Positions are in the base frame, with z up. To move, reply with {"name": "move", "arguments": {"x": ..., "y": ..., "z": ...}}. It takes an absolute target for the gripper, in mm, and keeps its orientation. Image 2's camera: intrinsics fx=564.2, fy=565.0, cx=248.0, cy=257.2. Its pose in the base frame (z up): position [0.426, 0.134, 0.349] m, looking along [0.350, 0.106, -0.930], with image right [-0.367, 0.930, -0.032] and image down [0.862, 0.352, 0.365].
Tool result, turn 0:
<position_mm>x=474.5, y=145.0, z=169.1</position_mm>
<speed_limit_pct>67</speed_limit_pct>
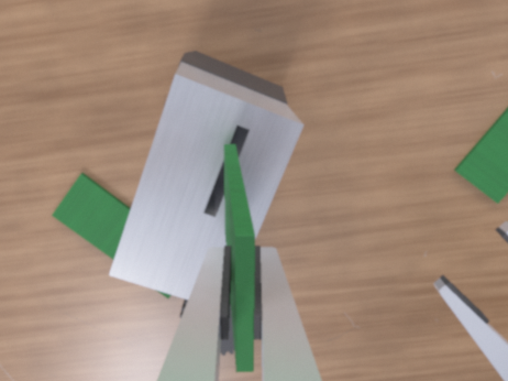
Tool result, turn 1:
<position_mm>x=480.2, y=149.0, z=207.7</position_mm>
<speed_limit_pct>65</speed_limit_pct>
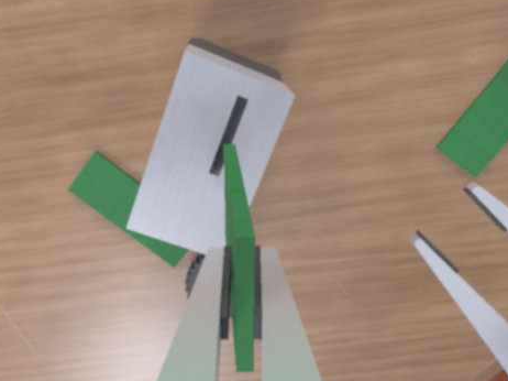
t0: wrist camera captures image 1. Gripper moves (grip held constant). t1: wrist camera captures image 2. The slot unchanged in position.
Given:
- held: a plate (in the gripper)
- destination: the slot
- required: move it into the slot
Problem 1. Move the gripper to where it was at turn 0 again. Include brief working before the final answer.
Now at x=480.2, y=149.0, z=207.7
Move by x=-5.7, y=-4.0, z=-38.6
x: 480.2 - 5.7 = 474.5
y: 149.0 - 4.0 = 145.0
z: 207.7 - 38.6 = 169.1
Final answer: {"name": "move", "arguments": {"x": 474.5, "y": 145.0, "z": 169.1}}
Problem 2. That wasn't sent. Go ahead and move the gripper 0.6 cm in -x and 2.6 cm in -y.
{"name": "move", "arguments": {"x": 474.2, "y": 123.0, "z": 207.7}}
